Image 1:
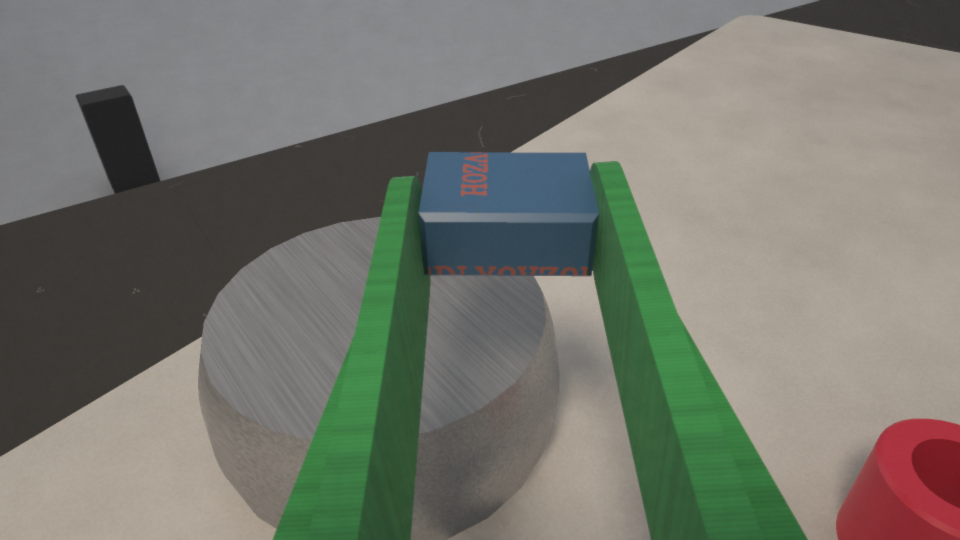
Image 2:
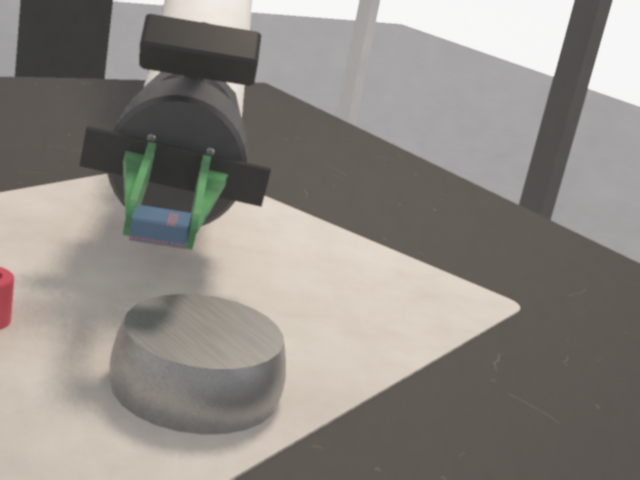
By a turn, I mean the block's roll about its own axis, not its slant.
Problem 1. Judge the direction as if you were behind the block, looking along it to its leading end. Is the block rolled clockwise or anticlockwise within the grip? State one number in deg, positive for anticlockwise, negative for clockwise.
-4
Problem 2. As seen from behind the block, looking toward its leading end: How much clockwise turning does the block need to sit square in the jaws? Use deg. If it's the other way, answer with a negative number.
-4
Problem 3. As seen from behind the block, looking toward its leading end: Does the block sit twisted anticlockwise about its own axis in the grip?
no
